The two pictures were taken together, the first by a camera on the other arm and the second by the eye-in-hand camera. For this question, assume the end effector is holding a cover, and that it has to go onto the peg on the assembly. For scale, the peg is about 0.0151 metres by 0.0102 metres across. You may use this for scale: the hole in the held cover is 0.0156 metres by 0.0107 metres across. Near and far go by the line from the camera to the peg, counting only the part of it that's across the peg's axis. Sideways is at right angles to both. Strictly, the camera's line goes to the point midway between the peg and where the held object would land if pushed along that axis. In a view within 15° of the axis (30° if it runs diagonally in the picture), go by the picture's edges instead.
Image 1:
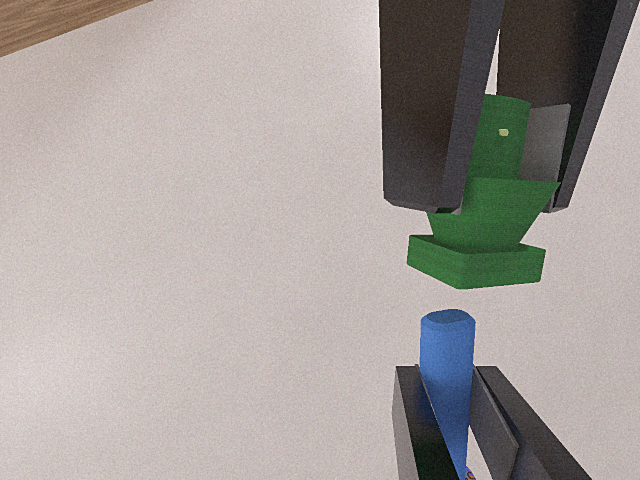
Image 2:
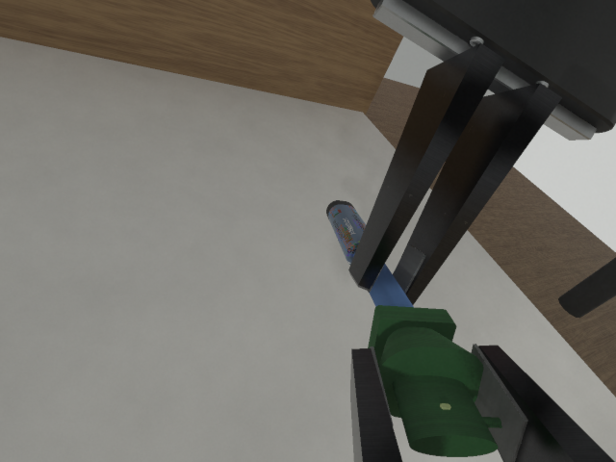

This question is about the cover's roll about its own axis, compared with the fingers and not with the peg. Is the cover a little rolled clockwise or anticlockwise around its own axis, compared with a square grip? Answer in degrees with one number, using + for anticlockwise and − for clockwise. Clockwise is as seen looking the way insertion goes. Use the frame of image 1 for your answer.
-5.8
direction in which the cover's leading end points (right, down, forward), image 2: [-0.02, -0.37, 0.93]
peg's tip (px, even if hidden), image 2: (400,316)
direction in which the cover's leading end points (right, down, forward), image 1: [-0.06, 0.98, 0.20]
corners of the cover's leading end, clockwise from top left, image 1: (404,263), (477,259), (543,282), (458,290)
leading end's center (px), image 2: (406,331)
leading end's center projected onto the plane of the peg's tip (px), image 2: (394,309)
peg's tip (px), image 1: (448,315)
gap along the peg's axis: 13.1 mm
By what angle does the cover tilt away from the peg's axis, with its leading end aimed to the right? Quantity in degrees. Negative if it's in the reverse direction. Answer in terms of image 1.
-4.2
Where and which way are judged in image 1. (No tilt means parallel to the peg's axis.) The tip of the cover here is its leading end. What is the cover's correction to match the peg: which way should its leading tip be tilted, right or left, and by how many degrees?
Right, 4.2 degrees
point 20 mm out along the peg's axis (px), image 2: (420,352)
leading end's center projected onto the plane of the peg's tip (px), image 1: (466,319)
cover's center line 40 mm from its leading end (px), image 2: (450,438)
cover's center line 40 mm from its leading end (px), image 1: (492,108)
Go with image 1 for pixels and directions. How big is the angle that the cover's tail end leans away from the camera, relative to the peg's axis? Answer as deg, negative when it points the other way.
3.9
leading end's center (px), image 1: (469,272)
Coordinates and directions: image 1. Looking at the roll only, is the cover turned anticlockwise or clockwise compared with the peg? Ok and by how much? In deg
anticlockwise, 5.7°
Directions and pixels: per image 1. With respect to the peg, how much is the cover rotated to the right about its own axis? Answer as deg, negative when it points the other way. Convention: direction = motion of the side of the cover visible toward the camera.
5.7
